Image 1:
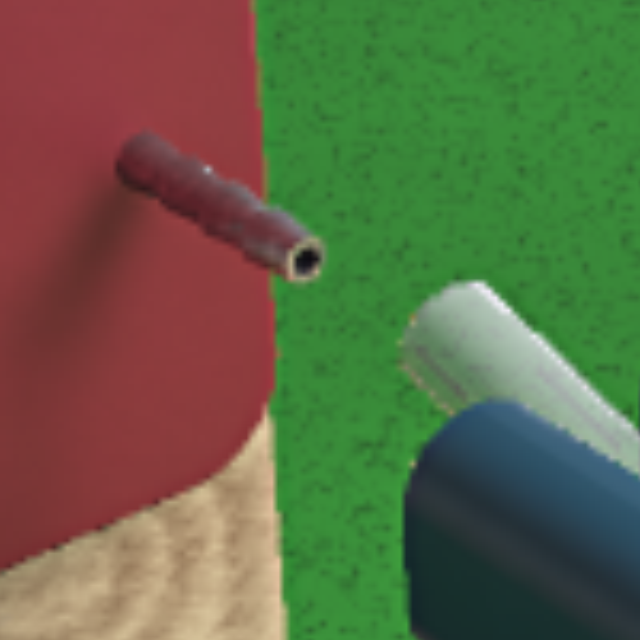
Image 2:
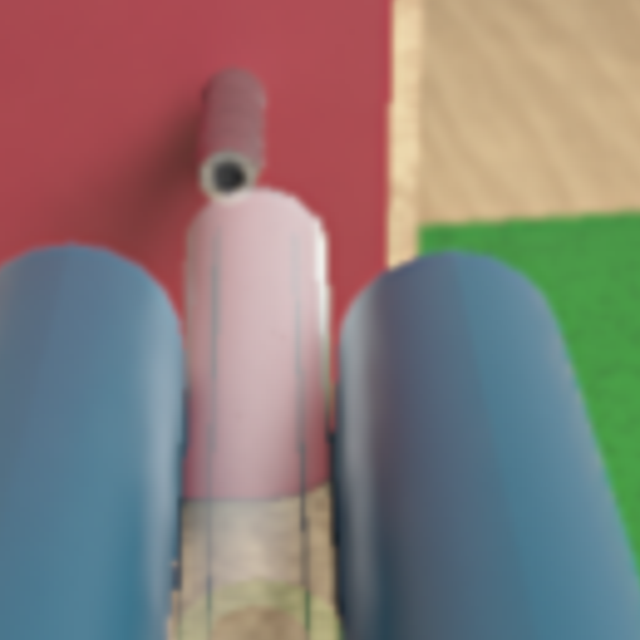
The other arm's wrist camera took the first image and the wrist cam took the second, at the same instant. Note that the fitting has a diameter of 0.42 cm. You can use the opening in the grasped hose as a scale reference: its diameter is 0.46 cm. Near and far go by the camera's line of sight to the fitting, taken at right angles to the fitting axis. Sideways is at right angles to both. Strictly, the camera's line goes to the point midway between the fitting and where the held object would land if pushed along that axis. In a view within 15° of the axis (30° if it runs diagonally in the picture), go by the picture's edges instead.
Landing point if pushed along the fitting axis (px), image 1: [327, 255]
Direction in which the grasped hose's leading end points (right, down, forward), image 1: [-0.68, -0.59, 0.43]
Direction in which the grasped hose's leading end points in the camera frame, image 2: [0.02, -0.46, 0.89]
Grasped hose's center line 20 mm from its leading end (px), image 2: [257, 475]
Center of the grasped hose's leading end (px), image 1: [442, 325]
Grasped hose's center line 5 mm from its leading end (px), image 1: [490, 372]
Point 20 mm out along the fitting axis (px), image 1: [493, 375]
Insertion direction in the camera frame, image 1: [-0.71, -0.36, 0.61]
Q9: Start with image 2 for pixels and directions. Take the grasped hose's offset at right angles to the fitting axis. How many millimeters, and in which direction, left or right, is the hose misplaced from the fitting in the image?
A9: 1.7 mm, right
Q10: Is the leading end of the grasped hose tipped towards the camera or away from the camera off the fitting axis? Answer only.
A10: Towards
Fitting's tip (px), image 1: [306, 260]
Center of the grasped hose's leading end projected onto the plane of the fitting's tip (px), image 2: [256, 181]
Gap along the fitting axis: 12.6 mm
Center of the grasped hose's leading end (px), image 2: [255, 244]
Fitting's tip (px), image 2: [228, 177]
